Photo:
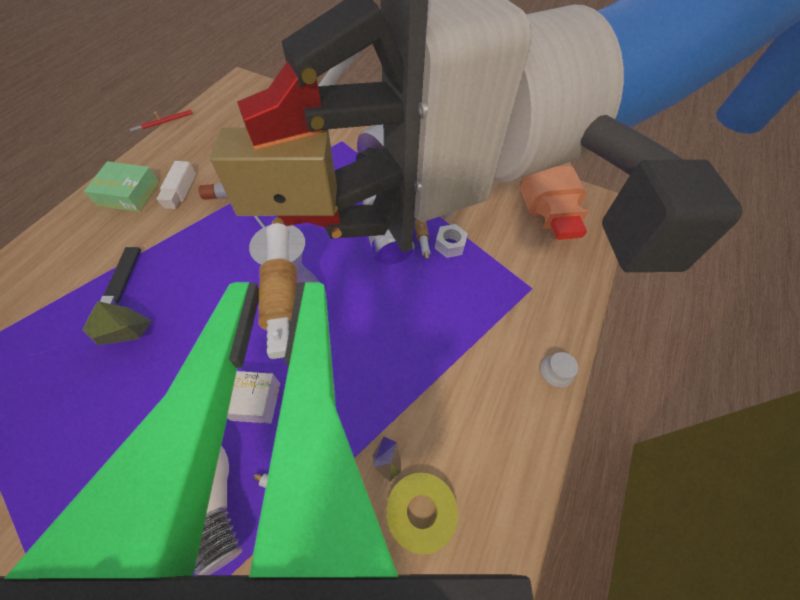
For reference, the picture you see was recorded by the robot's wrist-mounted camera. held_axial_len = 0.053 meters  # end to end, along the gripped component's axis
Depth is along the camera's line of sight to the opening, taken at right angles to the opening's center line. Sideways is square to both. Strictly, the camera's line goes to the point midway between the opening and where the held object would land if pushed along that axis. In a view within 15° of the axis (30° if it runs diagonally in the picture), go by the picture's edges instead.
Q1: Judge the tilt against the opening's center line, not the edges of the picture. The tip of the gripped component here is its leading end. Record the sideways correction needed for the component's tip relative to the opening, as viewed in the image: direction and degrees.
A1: Right, 8°
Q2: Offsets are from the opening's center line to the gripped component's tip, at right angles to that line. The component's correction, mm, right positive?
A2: -0.9 mm
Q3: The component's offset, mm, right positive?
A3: 0.9 mm
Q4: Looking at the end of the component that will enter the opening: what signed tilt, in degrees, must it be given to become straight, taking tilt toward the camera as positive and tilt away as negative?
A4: 4°
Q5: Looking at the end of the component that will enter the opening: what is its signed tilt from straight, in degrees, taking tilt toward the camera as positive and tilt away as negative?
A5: -4°
